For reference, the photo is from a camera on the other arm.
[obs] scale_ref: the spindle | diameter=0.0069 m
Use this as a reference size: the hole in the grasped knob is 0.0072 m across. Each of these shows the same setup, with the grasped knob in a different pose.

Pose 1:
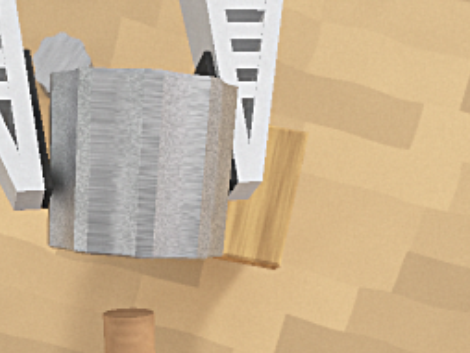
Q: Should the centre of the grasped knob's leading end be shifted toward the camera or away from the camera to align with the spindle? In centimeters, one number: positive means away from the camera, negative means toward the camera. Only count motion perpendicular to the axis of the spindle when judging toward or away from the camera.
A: -0.2
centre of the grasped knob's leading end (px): (135, 250)
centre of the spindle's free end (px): (128, 312)

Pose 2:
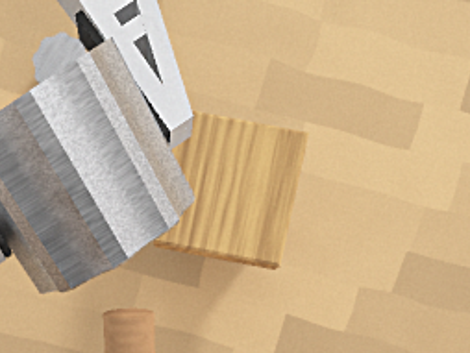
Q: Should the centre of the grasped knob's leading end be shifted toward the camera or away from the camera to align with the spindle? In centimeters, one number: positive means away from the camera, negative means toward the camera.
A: 0.1
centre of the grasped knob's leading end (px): (116, 244)
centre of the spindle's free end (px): (128, 312)

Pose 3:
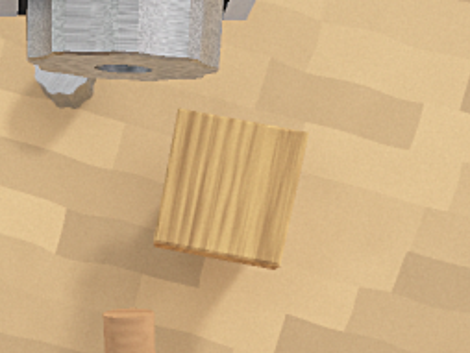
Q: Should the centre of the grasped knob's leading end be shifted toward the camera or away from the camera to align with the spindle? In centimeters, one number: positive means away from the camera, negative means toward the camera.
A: -0.1
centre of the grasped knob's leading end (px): (123, 69)
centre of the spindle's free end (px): (128, 312)

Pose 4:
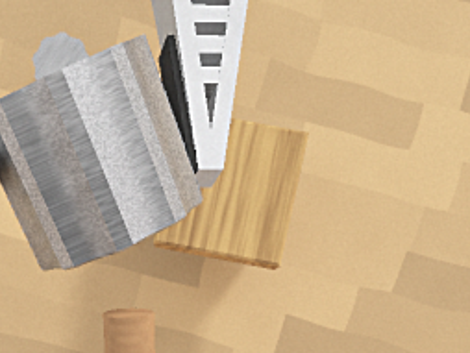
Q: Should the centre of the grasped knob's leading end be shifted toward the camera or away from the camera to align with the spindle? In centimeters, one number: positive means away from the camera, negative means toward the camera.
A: -0.3
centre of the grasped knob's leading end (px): (121, 233)
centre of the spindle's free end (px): (128, 312)

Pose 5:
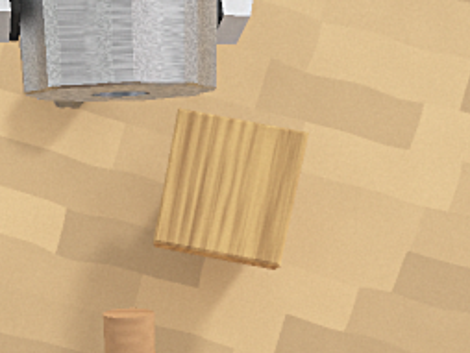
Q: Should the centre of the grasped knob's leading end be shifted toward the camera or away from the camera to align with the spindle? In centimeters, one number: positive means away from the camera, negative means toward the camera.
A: 0.0
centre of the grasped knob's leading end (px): (120, 94)
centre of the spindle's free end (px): (128, 312)

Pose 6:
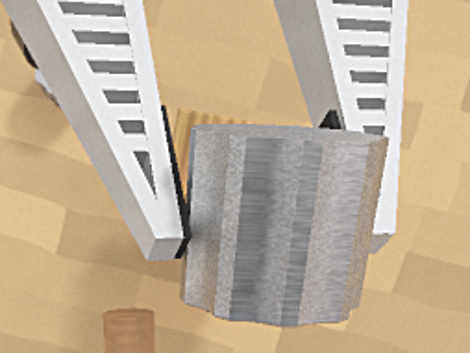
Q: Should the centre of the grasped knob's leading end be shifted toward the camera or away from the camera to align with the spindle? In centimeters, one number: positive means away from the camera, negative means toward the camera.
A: 0.1
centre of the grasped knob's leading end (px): (267, 300)
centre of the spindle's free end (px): (128, 312)

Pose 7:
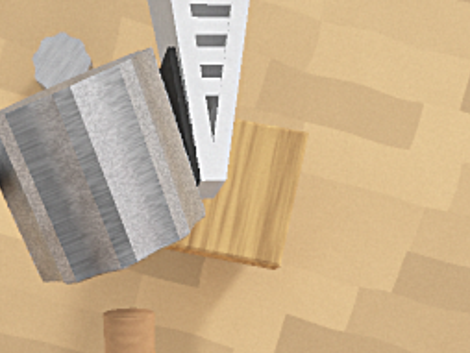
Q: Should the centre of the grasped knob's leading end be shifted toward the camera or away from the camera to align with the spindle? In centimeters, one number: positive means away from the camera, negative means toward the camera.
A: -0.2
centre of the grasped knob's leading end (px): (122, 245)
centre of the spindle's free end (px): (128, 312)

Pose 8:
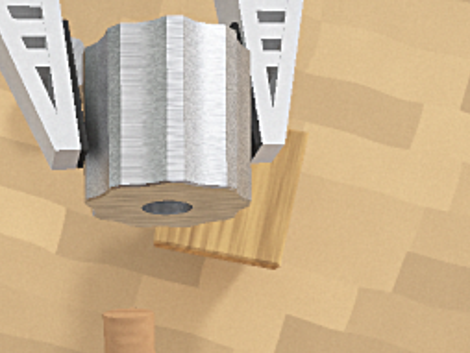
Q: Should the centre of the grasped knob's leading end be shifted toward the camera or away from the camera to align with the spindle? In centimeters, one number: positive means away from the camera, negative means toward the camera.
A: -1.0
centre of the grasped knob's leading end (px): (167, 208)
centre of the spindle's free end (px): (128, 312)
